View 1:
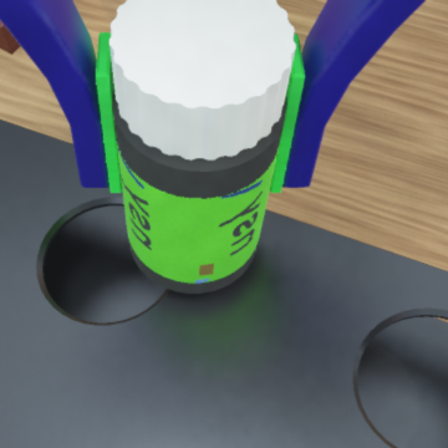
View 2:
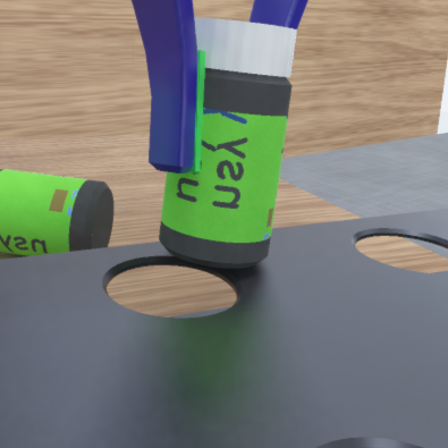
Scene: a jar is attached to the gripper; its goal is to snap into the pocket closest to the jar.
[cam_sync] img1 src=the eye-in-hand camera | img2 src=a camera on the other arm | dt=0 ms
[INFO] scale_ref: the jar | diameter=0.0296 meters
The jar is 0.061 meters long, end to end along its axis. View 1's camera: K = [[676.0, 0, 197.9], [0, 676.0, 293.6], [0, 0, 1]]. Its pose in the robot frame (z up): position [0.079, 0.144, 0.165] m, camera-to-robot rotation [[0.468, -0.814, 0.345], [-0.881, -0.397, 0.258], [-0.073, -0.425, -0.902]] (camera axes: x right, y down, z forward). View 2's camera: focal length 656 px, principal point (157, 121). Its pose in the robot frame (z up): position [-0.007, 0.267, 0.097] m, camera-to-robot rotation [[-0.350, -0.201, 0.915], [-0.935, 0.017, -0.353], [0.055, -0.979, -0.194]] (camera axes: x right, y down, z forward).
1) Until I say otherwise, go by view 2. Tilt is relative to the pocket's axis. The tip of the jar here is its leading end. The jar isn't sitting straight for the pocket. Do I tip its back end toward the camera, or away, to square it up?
Toward

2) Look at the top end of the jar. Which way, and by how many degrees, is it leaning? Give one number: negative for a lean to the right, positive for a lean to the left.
-3°

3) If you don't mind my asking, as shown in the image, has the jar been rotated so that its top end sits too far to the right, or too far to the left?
Its top end sits 3° too far to the right.

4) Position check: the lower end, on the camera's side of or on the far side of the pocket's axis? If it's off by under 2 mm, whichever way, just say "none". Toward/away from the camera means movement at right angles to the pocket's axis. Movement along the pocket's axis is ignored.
far side

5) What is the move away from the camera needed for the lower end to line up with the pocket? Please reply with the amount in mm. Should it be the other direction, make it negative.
-18
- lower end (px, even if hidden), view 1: (193, 240)
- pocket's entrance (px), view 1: (108, 258)
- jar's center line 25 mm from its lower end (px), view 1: (196, 176)
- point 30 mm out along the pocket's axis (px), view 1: (78, 185)
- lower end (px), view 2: (212, 251)
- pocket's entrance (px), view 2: (171, 283)
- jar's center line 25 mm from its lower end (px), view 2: (224, 160)
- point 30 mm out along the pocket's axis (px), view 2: (179, 165)
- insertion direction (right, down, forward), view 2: [-0.06, 0.98, 0.19]
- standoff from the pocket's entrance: 2 mm
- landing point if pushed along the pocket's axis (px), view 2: (211, 258)
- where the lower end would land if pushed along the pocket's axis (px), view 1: (193, 244)
